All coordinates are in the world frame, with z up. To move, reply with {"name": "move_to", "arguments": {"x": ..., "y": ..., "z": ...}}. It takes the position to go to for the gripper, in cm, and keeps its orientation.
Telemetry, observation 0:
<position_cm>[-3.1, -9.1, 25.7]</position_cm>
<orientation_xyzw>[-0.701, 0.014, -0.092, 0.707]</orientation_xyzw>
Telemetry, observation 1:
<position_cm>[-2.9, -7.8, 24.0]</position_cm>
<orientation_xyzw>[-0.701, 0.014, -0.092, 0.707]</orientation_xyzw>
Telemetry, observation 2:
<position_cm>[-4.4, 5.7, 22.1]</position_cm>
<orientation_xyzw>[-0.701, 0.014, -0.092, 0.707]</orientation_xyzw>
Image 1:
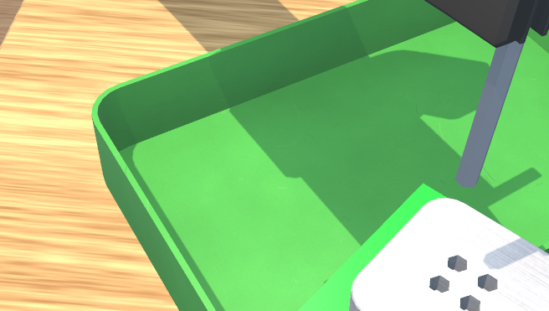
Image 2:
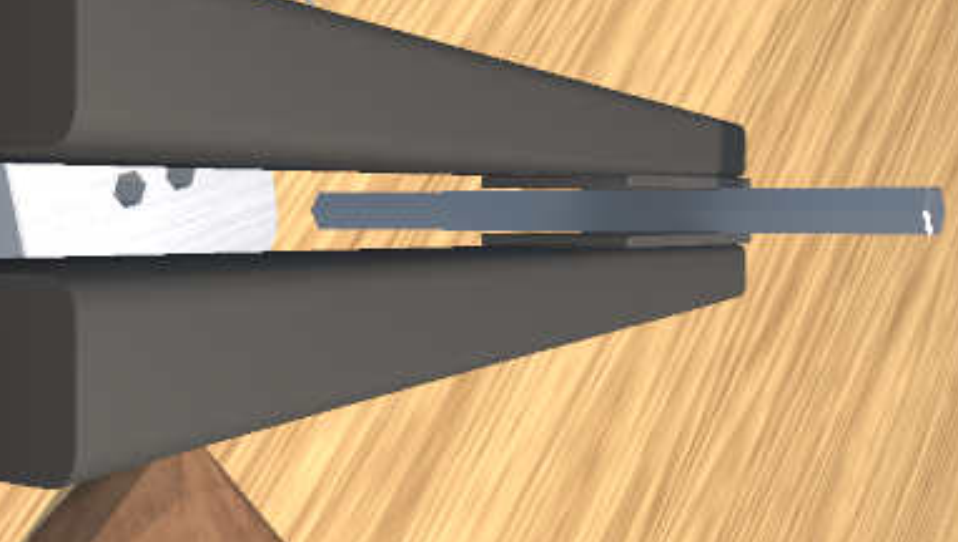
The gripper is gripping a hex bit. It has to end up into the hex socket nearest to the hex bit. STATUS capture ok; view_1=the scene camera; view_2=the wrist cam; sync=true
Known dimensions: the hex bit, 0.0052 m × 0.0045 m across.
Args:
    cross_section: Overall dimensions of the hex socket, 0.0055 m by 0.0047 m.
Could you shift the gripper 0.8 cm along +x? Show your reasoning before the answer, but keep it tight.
Now at [-4.4, 5.7, 22.1]
Move by [0.8, 0.0, 0.0]
x: -4.4 + 0.8 = -3.6
y: 5.7 + 0.0 = 5.7
z: 22.1 + 0.0 = 22.1
Answer: {"name": "move_to", "arguments": {"x": -3.6, "y": 5.7, "z": 22.1}}
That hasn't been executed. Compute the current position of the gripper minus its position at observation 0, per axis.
[-1.3, 14.8, -3.6]
